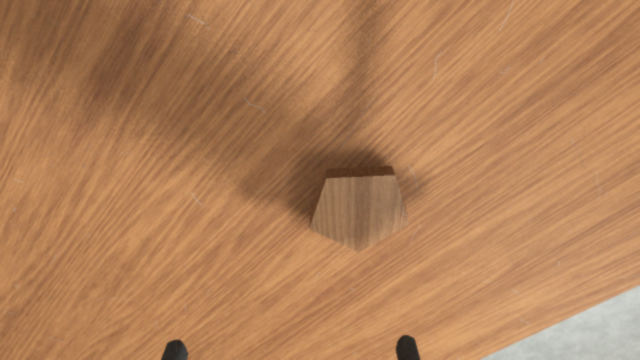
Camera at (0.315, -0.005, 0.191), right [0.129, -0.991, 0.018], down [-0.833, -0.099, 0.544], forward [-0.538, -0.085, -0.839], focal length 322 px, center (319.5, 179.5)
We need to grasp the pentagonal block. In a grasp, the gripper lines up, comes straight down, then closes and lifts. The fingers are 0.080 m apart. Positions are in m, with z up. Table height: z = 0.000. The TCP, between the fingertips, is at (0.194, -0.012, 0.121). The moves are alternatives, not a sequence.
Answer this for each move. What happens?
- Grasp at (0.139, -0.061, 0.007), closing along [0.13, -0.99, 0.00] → It slips out as the fingers close.
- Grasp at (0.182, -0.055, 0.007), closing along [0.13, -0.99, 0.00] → It's held firmly, and lifts cleanly.
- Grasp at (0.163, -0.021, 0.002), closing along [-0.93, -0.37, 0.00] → It slips out as the fingers close.
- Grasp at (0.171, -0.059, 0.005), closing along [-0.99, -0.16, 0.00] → It's held firmly, and lifts cleanly.
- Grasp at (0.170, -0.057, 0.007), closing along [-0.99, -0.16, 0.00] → It's held firmly, and lifts cleanly.
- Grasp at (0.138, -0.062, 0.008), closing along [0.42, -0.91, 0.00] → A finger catches its edge, and pushes it aside.
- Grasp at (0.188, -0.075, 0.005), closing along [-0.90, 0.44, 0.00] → A finger hits the pentagonal block on the way in.
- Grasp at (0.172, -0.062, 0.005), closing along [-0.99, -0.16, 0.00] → It's held firmly, and lifts cleanly.
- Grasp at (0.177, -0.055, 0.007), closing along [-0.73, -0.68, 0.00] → It's held firmly, and lifts cleanly.
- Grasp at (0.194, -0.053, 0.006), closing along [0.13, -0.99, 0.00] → It's held firmly, and lifts cleanly.
